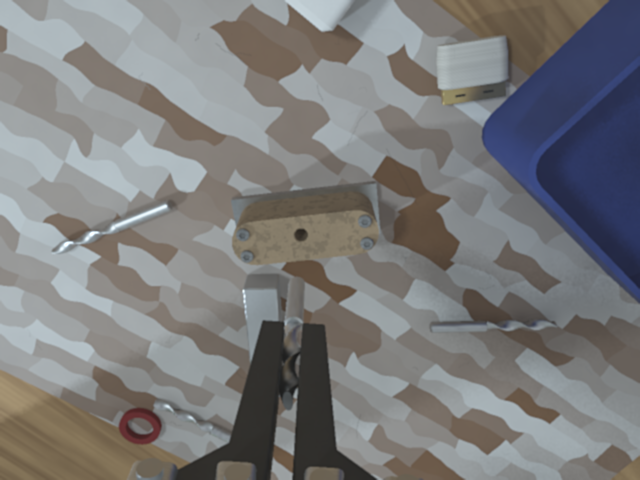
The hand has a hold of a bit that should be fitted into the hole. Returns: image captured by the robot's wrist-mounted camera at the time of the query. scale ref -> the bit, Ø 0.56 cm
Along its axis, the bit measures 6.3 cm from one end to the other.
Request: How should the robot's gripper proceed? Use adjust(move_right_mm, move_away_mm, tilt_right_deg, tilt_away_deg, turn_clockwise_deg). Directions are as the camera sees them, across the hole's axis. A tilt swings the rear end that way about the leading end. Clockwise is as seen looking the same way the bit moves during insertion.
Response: adjust(0.0, 0.0, 0, 1, 0)
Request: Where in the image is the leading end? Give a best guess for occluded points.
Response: (296, 283)
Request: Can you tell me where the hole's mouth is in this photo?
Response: (301, 235)
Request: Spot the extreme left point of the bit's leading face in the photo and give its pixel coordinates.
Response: (290, 282)
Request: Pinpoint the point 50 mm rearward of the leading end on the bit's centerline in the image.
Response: (290, 369)
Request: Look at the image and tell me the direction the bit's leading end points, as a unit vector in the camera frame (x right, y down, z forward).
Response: [0.00, -0.38, 0.92]
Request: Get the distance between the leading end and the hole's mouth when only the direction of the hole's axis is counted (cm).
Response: 4.4 cm
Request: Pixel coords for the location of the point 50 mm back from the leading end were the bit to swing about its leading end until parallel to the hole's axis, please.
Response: (289, 372)
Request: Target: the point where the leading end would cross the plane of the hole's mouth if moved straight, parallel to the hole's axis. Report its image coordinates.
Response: (301, 235)
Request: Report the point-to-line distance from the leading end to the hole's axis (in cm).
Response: 0.0 cm
